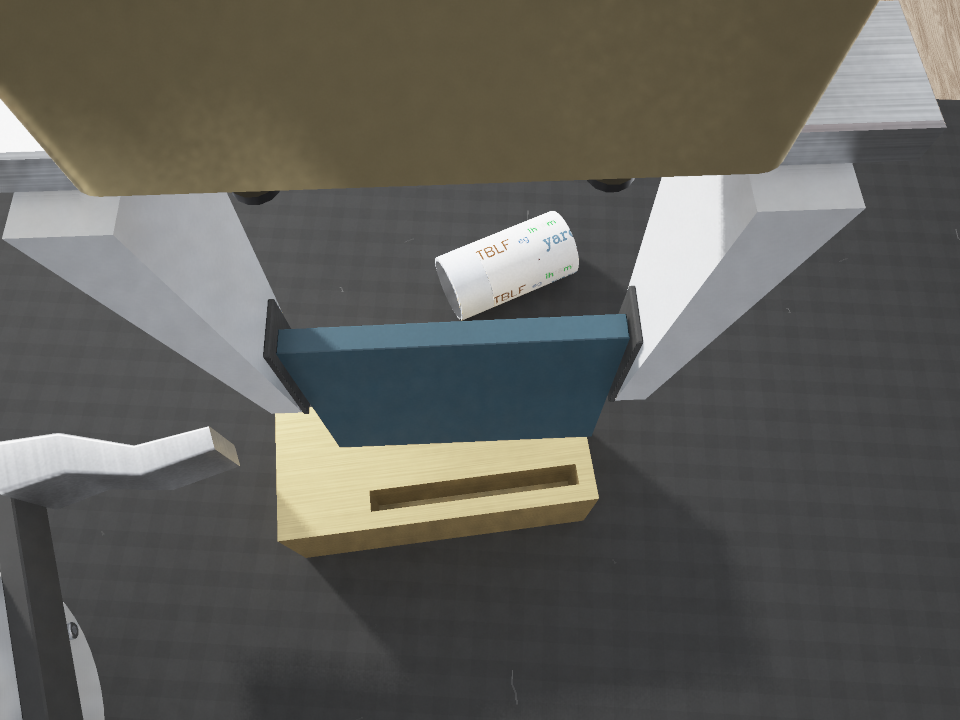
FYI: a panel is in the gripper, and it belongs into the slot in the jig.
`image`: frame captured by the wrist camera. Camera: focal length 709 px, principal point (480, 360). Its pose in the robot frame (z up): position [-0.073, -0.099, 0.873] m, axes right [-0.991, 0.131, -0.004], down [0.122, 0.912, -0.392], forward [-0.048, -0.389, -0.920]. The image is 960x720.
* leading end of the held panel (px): (465, 433)
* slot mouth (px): (474, 487)
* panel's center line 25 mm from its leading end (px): (460, 397)
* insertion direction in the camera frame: [0.00, 0.39, 0.92]
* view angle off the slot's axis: 13°
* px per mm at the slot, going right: 3.3
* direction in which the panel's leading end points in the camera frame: [0.02, 0.41, 0.91]
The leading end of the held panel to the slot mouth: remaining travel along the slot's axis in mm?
Hard to tell from nearly end-on: probably 31 to 54 mm. A look from the side would settle it.
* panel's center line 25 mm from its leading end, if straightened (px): (462, 399)
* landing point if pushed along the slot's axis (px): (468, 476)
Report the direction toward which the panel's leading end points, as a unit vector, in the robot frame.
[-0.02, 0.02, -1.00]
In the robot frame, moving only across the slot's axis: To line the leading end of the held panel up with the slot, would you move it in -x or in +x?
-x
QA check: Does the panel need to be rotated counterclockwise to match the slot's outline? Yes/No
Yes
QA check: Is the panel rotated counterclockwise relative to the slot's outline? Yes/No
No
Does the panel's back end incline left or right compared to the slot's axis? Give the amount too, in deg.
1° left
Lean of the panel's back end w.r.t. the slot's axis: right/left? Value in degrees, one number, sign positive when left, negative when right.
1
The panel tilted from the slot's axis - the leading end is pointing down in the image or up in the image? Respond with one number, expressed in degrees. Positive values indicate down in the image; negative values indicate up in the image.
1
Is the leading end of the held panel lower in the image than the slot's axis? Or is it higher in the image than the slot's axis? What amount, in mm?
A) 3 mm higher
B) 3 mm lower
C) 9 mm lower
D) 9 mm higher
A
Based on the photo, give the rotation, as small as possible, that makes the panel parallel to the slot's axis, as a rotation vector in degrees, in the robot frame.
[-1, -1, 0]
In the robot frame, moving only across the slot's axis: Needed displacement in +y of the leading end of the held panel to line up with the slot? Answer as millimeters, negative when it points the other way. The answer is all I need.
4
